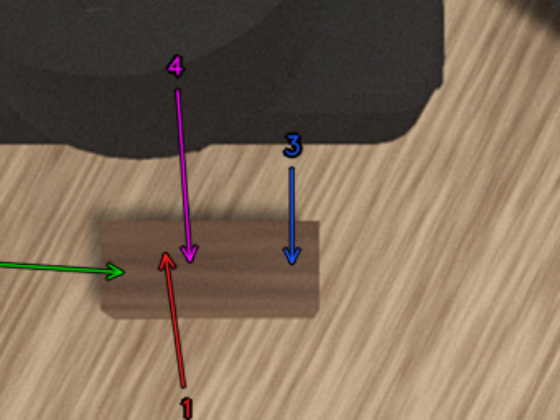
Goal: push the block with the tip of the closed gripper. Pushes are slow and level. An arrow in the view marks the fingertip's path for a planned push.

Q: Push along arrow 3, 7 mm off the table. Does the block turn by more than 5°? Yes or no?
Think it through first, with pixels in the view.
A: The push goes from [291, 168] to [292, 262].
In the view, it goes mostly down.
The center of mass is at [212, 271].
The push's line passes right of the center of mass.
Pushing down, right of the center of mass, turns it clockwise.
Answer: Yes
